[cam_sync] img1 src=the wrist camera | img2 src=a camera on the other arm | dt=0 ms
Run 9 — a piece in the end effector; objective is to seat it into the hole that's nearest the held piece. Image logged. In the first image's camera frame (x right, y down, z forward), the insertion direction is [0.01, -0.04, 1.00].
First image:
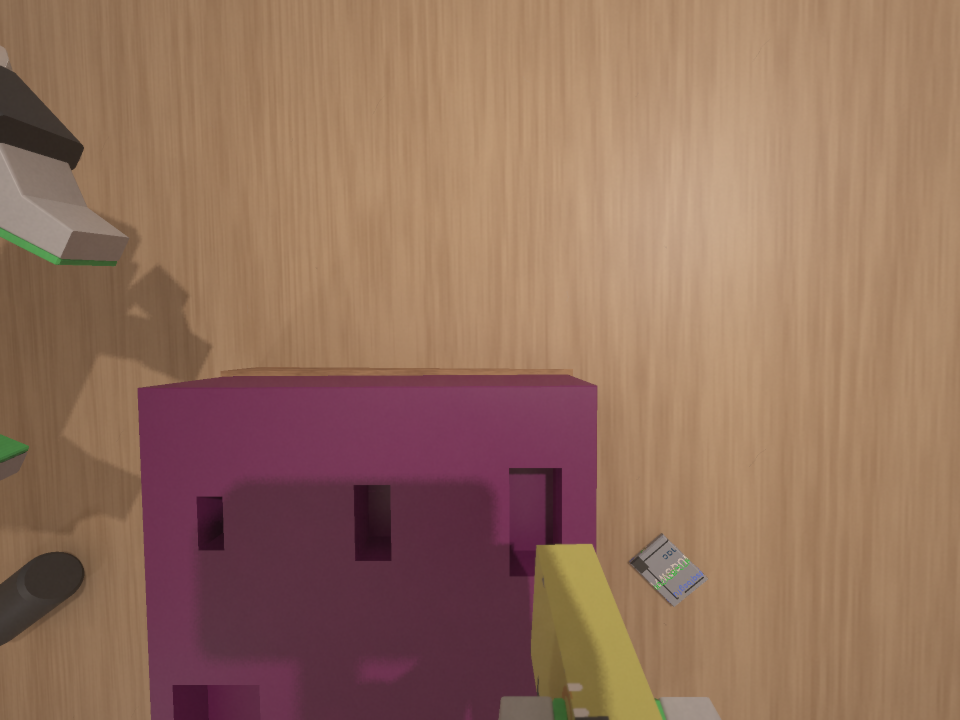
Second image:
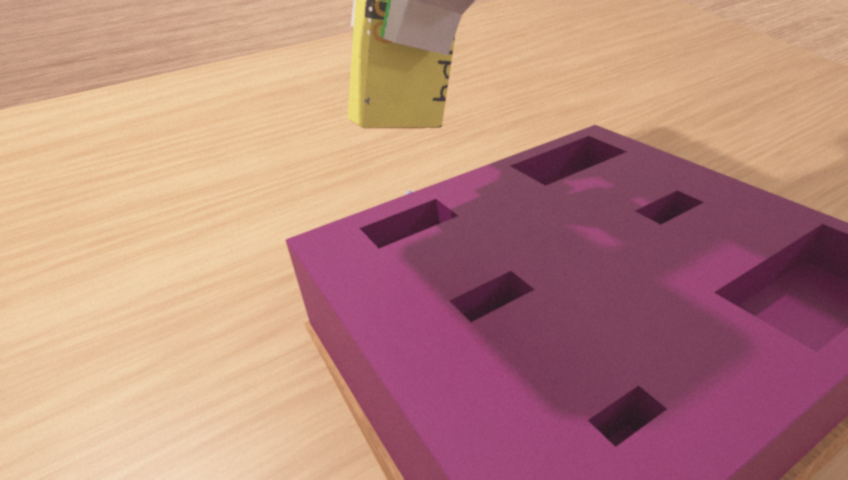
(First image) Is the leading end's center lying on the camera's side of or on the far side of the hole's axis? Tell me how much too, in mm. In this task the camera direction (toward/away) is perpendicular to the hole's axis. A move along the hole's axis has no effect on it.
1.0 mm to the camera's side
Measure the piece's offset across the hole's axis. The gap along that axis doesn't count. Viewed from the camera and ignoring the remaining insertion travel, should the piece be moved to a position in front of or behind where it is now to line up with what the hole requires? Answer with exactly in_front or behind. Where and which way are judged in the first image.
behind
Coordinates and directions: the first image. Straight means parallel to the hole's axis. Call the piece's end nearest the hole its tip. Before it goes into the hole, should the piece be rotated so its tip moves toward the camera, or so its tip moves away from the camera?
It should be rotated so its tip moves away from the camera.
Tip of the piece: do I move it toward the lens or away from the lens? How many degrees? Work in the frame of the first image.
Away from the lens, 15°
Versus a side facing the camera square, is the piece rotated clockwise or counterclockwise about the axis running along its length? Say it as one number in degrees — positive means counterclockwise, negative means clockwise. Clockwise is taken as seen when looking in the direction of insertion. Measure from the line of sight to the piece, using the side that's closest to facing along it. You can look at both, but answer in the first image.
-14
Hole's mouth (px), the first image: [535, 522]
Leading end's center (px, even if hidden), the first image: [559, 598]
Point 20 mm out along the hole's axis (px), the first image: [545, 554]
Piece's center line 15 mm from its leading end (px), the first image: [576, 666]
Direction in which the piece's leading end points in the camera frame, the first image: [-0.03, -0.31, 0.95]
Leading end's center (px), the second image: [395, 124]
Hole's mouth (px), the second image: [409, 222]
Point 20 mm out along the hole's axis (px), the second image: [404, 176]
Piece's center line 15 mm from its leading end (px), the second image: [400, 79]
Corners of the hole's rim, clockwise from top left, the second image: [359, 228], [436, 198], [459, 215], [378, 248]
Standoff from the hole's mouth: 40.7 mm
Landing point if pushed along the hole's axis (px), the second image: [407, 222]
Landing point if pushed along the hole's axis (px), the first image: [535, 519]
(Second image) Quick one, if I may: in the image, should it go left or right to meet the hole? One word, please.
right
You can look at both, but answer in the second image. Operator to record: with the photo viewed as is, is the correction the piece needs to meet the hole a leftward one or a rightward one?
Rightward
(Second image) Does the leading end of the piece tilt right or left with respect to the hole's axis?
Left
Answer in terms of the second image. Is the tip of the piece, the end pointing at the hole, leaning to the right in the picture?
No
